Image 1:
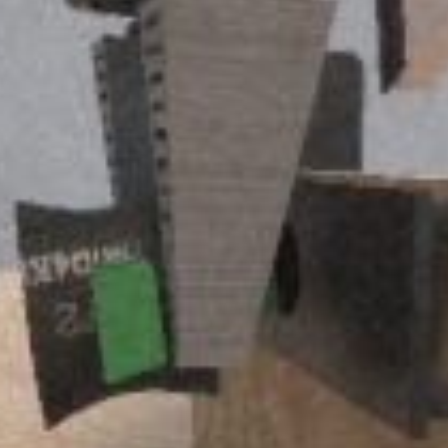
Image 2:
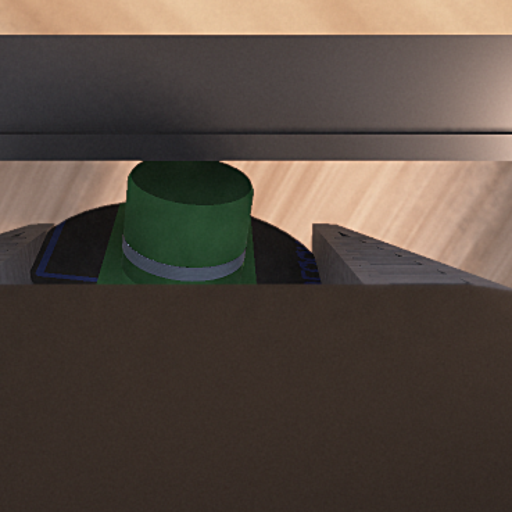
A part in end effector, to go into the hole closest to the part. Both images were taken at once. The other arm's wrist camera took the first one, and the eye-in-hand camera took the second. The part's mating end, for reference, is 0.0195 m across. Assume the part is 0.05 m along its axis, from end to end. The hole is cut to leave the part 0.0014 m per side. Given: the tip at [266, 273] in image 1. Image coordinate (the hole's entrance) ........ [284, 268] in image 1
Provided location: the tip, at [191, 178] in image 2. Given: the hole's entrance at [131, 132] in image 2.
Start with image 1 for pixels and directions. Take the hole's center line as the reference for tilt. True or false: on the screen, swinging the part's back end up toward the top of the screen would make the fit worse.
False
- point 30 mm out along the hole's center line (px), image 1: [154, 268]
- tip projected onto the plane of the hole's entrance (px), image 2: [191, 132]
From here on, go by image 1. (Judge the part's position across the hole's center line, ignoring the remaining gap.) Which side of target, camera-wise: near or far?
Near.
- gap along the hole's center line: 7 mm
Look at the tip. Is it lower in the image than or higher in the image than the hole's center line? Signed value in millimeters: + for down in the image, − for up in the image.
1
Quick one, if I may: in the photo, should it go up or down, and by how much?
Up, 1 mm
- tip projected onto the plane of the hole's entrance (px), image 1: [297, 273]
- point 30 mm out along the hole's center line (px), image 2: [136, 317]
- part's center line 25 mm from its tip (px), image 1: [152, 292]
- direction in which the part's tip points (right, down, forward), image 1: [0.98, -0.14, 0.14]
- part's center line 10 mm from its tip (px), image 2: [185, 235]
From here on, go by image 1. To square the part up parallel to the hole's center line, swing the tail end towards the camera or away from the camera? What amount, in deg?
8° towards
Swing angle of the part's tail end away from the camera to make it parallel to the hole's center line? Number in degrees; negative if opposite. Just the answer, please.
-8
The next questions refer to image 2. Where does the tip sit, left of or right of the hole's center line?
right
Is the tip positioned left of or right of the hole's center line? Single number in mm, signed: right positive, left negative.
9
